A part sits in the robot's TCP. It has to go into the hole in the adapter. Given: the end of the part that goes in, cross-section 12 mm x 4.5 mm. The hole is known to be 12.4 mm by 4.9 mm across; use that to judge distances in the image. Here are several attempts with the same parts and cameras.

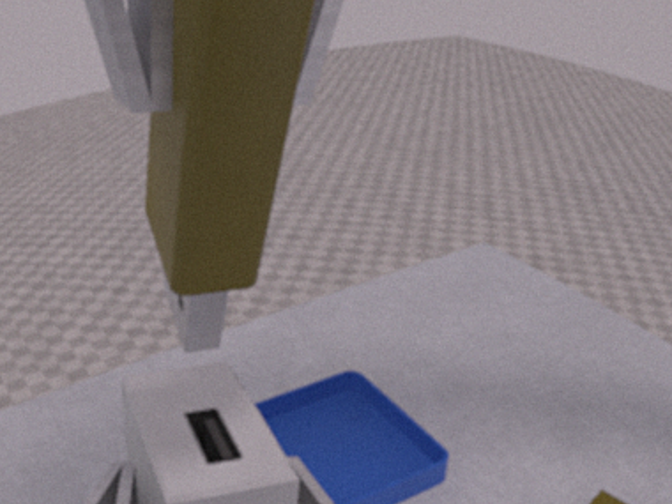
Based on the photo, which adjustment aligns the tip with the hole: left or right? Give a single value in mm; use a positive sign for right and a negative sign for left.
2.9
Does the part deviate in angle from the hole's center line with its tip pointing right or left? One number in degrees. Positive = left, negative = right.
5
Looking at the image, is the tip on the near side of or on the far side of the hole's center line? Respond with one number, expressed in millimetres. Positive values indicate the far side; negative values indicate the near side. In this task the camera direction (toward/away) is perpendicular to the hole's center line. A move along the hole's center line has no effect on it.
-1.3
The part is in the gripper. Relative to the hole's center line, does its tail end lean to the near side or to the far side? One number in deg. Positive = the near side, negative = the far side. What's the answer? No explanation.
21
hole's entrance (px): x=212, y=434
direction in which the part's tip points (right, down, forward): [-0.12, 0.59, 0.80]

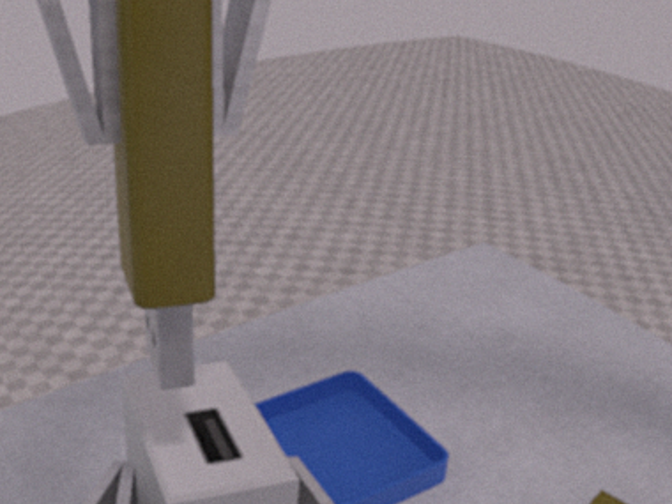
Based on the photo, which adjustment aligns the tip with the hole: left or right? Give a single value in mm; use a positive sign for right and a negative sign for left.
5.8
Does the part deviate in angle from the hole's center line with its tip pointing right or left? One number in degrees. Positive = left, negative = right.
-1
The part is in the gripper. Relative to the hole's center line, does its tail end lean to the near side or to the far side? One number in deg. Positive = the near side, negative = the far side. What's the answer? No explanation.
-3
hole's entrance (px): x=212, y=434
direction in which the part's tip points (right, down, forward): [0.00, 0.86, 0.50]
